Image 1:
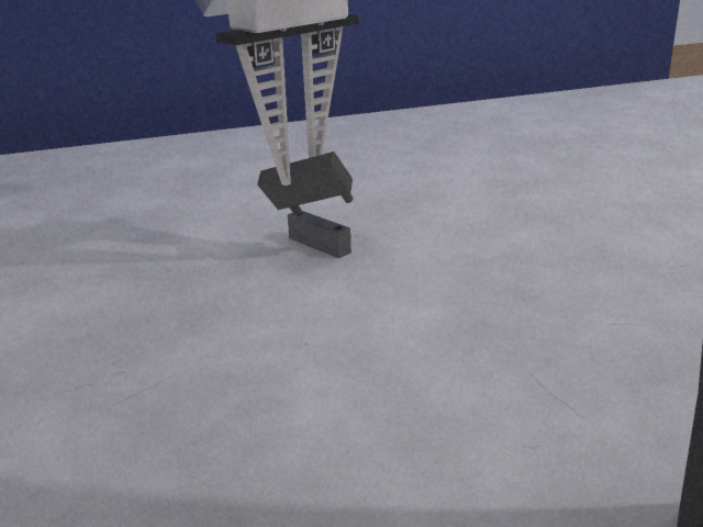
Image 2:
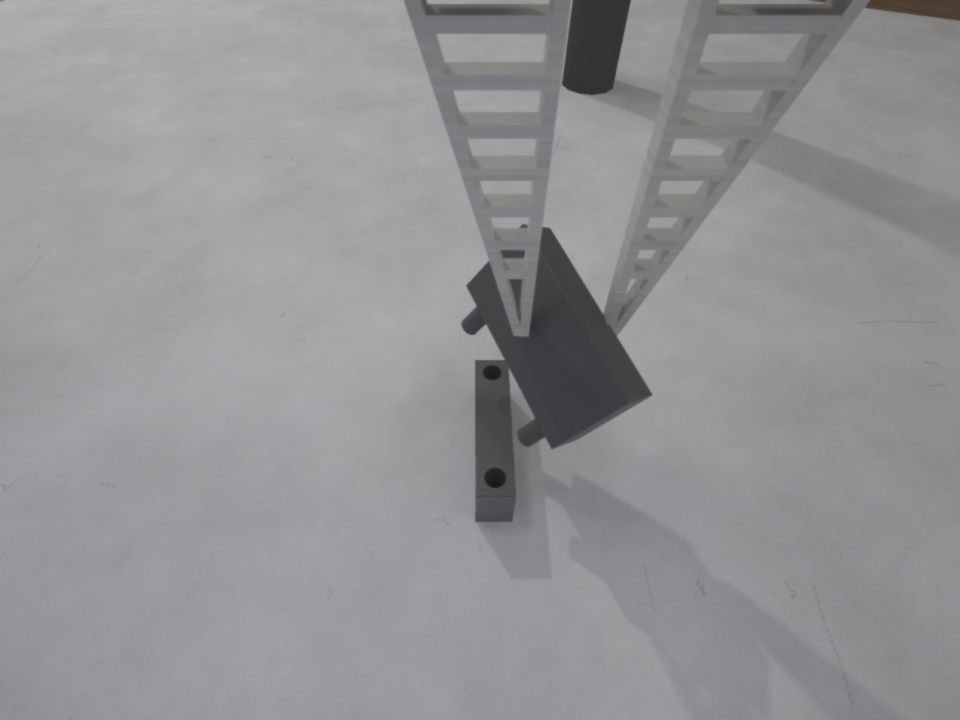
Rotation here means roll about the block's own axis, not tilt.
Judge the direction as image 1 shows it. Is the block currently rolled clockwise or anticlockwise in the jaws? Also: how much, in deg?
31 degrees anticlockwise

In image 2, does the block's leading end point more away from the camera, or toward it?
away

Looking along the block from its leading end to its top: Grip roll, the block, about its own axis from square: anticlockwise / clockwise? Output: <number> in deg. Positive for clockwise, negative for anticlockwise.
+31

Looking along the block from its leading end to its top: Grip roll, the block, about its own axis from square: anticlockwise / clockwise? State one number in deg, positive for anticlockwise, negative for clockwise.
-31
